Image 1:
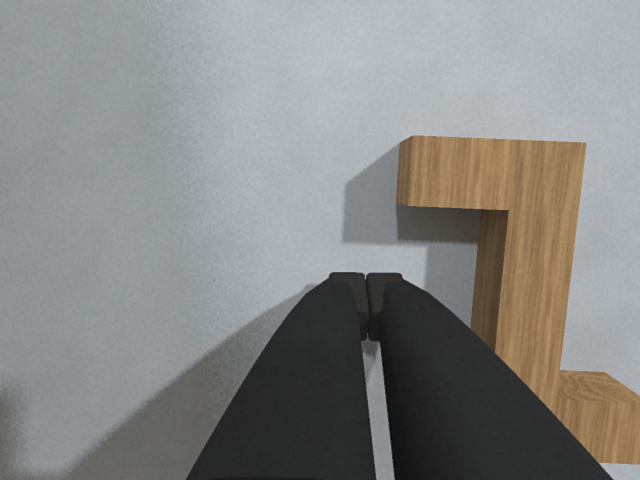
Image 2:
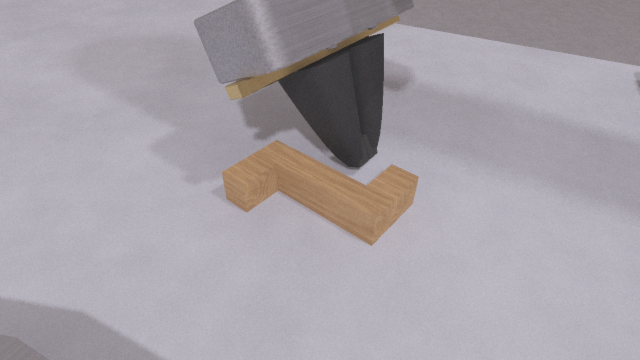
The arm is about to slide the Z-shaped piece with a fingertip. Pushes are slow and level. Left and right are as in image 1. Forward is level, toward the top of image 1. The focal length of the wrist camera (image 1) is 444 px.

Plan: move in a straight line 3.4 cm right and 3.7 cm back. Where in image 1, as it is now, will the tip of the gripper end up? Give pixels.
(493, 424)

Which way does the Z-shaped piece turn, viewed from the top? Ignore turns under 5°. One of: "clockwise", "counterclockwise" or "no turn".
counterclockwise

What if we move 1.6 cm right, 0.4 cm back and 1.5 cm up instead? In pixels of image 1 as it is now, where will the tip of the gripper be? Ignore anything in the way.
(443, 320)

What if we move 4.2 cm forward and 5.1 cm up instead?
(403, 61)

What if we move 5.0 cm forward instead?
(367, 83)
